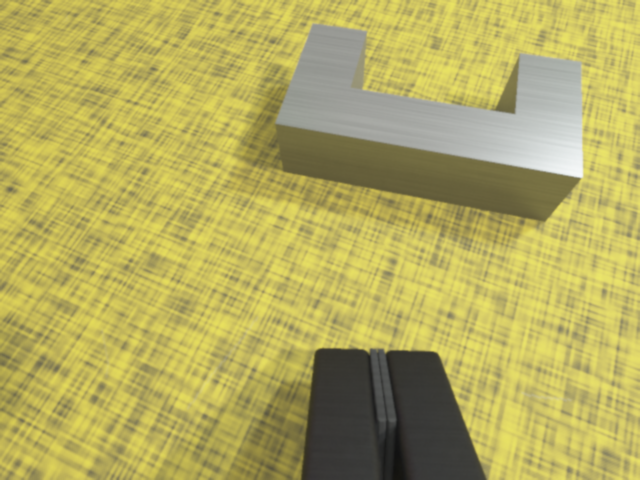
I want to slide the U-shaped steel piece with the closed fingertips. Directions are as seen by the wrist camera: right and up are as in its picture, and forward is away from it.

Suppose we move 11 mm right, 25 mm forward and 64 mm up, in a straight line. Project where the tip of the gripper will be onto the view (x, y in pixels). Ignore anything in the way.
(400, 149)

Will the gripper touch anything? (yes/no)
yes

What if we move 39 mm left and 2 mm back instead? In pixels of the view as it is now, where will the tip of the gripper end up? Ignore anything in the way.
(223, 379)

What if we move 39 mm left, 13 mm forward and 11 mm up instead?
(234, 325)

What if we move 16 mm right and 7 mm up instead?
(437, 348)

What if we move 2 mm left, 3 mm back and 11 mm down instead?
(367, 426)
